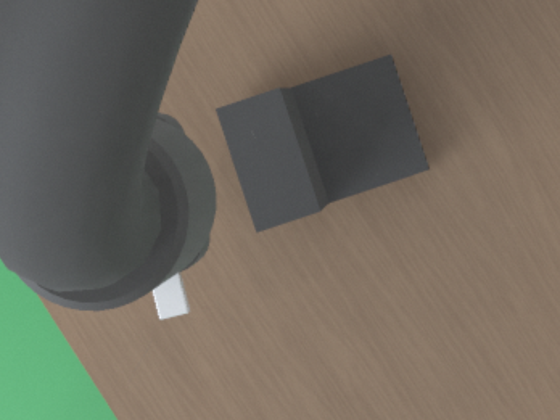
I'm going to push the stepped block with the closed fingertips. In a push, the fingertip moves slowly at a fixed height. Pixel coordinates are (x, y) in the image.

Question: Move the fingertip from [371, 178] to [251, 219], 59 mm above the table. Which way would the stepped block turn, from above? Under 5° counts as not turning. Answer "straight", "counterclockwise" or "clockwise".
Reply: clockwise
